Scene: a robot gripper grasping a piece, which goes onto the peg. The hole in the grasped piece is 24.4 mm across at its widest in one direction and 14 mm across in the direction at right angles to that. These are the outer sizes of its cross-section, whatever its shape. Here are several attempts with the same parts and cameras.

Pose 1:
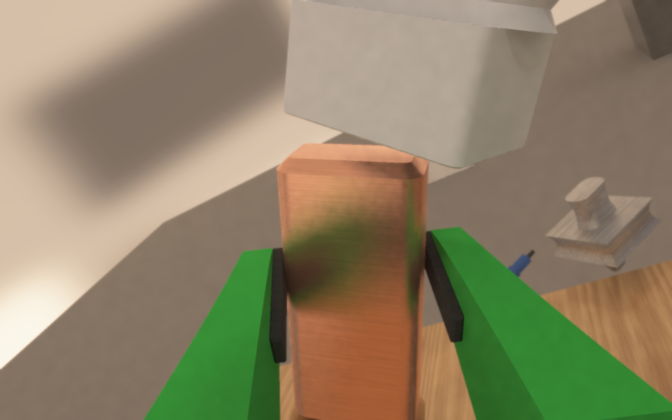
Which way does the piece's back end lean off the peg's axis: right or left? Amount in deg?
Right, 8°

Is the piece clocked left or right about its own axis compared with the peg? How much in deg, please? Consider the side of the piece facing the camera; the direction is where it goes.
Left, 26°

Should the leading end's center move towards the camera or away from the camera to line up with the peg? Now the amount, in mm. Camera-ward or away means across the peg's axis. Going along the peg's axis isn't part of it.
Away, 0.1 mm

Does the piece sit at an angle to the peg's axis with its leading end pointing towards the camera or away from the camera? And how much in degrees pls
Away, 1°

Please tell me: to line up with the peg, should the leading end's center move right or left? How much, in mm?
Left, 7.7 mm
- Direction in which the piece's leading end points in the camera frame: [-0.11, 0.91, 0.39]

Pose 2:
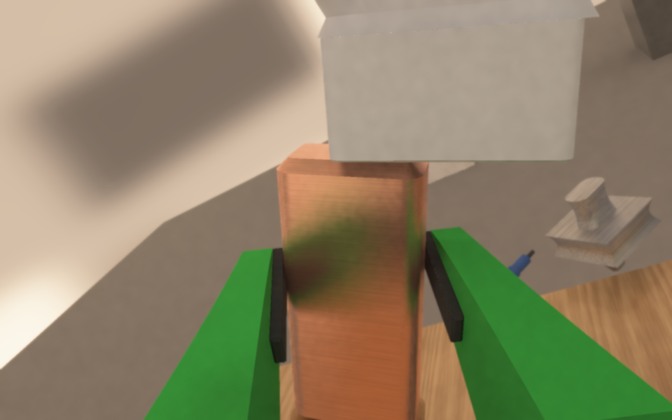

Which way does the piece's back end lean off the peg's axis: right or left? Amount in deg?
Left, 3°

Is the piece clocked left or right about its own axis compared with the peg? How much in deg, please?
Left, 1°

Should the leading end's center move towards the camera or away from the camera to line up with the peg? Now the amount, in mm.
Away, 1.9 mm

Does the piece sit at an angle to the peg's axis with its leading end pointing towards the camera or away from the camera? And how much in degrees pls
Towards, 2°

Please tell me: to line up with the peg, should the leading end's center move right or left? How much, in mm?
Left, 15.2 mm
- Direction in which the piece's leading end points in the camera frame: [0.07, 0.94, 0.33]
